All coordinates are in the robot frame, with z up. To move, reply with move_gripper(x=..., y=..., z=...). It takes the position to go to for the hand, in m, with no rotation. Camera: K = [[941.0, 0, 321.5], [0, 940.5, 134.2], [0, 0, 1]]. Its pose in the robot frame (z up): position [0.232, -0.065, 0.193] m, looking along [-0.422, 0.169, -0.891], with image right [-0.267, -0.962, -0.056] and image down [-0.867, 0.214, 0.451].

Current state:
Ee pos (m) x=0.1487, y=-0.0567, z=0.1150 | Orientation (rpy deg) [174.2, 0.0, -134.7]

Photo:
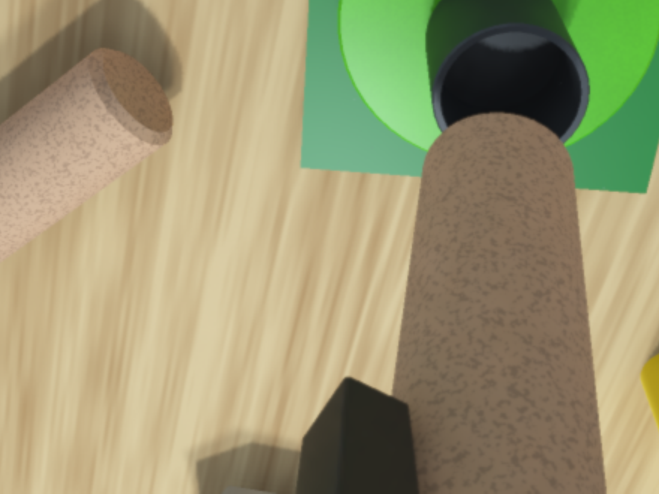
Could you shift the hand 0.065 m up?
move_gripper(x=0.1487, y=-0.0567, z=0.1800)
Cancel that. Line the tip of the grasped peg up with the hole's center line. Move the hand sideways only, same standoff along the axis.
move_gripper(x=0.1535, y=-0.0618, z=0.1150)
